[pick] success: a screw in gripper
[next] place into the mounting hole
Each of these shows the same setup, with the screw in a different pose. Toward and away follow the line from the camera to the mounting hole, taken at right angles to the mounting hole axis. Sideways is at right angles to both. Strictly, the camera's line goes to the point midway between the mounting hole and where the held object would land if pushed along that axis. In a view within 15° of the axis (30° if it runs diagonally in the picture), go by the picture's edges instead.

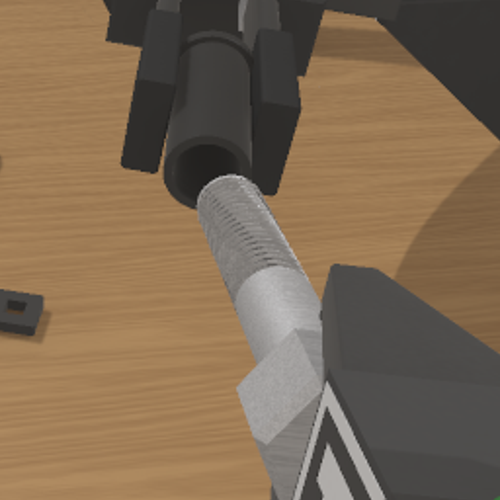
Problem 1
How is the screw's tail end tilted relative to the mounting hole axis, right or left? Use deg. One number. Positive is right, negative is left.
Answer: 11

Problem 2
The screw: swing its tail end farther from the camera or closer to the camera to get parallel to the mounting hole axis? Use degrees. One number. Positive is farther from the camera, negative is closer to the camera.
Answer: 8

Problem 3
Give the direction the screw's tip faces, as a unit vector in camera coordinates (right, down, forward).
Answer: [0.00, -0.38, 0.93]

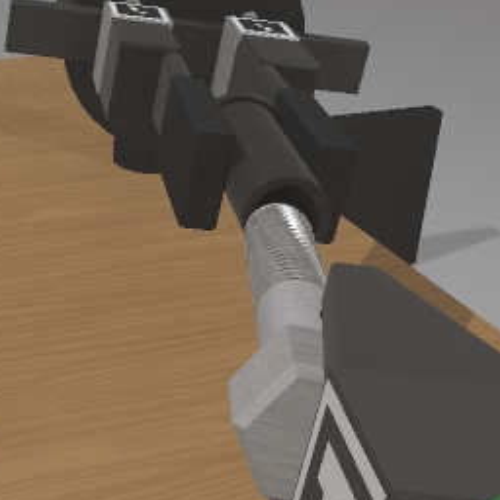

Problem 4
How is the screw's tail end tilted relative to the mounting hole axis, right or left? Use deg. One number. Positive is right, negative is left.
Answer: -5

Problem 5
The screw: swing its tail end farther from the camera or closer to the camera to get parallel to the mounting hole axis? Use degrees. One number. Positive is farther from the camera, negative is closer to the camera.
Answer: 9

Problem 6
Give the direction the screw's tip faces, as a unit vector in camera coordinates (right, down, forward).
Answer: [0.16, -0.29, 0.94]

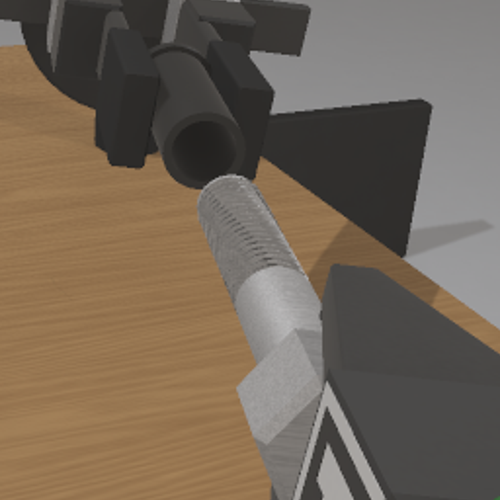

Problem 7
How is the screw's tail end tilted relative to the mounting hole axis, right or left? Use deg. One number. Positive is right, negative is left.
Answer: 0

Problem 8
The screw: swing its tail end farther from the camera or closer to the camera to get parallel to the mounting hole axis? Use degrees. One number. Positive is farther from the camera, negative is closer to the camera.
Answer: 0

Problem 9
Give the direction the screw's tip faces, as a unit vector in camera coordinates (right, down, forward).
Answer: [0.00, -0.38, 0.93]

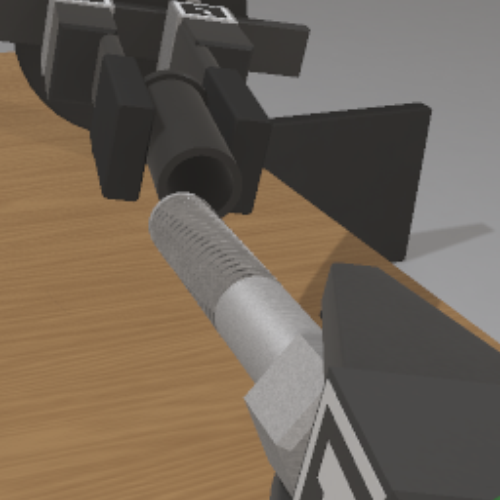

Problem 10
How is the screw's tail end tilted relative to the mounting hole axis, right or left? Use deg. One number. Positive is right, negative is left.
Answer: 9

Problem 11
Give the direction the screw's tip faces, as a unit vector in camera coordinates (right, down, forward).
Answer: [-0.16, -0.33, 0.93]
